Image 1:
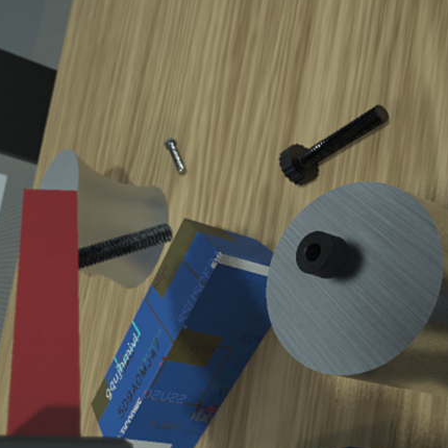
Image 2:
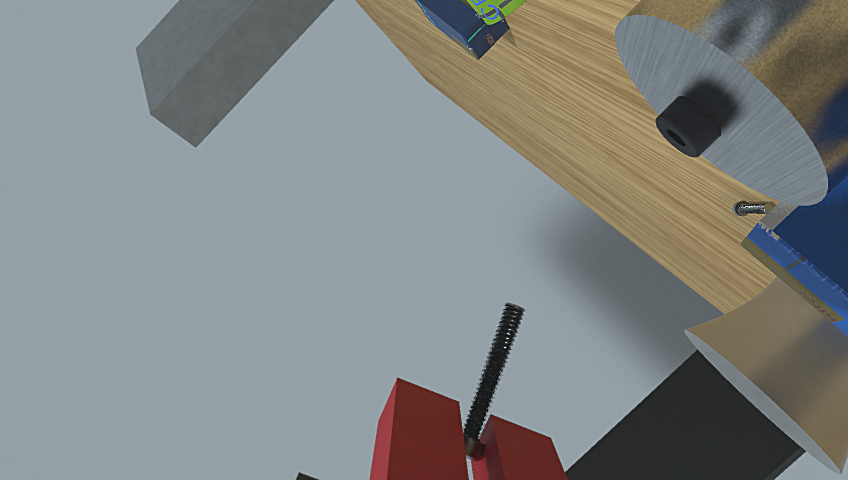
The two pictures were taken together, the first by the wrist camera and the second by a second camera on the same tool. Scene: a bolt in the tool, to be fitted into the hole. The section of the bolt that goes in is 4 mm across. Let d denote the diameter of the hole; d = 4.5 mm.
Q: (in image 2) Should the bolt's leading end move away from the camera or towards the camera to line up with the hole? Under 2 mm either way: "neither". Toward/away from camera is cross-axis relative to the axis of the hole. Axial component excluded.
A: away
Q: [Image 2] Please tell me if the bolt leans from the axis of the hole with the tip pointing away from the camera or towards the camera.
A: away
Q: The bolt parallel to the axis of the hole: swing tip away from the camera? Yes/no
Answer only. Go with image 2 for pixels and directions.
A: no
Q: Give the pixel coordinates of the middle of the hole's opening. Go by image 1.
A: [312, 252]
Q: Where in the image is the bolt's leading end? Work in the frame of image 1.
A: [168, 232]
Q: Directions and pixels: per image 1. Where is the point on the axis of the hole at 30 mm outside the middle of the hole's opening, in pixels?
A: [209, 220]
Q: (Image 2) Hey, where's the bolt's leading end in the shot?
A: [515, 306]
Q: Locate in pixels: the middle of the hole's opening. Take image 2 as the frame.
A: [675, 138]
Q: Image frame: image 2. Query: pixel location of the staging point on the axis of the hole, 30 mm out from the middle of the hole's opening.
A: [557, 252]
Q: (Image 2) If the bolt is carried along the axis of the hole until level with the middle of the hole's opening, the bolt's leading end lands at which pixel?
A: [690, 136]
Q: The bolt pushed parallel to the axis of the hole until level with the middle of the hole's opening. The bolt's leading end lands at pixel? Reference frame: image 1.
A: [324, 276]
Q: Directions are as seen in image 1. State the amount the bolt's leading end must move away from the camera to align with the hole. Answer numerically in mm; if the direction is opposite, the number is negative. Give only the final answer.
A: 5.7
